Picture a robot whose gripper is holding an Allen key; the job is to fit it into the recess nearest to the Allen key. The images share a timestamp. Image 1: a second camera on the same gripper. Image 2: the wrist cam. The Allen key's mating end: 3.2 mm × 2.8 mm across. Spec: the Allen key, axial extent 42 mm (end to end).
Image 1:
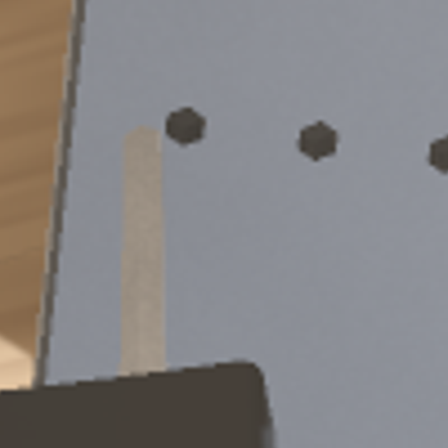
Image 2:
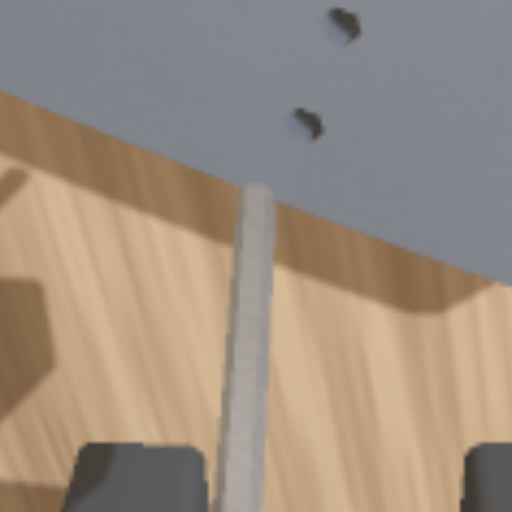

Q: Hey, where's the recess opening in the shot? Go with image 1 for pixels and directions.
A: (185, 126)
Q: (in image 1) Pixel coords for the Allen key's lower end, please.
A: (143, 139)
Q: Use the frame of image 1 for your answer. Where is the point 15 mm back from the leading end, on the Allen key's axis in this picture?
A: (143, 268)
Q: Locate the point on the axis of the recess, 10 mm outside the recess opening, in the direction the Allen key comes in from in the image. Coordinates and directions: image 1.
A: (182, 179)
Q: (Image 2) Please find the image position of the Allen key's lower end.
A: (257, 195)
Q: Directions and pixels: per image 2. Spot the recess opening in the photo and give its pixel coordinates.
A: (303, 125)
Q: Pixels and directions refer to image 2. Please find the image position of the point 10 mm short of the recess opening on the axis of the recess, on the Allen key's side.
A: (273, 199)
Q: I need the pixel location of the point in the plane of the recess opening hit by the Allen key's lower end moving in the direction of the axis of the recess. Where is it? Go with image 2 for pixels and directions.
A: (278, 146)
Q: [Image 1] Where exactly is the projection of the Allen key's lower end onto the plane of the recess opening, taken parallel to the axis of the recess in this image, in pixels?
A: (148, 105)
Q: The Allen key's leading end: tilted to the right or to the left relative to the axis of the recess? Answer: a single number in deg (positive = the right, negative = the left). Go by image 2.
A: -12
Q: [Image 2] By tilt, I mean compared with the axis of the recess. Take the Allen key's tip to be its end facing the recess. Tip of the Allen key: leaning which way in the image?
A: Left
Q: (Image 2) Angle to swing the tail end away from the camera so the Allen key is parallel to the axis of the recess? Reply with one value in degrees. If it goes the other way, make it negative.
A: 5
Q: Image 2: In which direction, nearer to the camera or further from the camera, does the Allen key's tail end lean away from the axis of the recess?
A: nearer
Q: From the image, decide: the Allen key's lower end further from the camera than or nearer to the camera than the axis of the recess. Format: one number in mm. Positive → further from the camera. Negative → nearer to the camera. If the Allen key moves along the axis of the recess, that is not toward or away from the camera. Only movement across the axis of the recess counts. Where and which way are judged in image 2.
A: 3.3
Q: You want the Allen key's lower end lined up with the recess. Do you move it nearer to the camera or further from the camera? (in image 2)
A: nearer
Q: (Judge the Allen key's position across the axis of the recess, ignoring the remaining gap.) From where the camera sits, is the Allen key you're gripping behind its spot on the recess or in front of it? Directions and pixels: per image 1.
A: In front
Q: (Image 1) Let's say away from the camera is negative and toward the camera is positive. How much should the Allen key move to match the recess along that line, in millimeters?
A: -1.6 mm
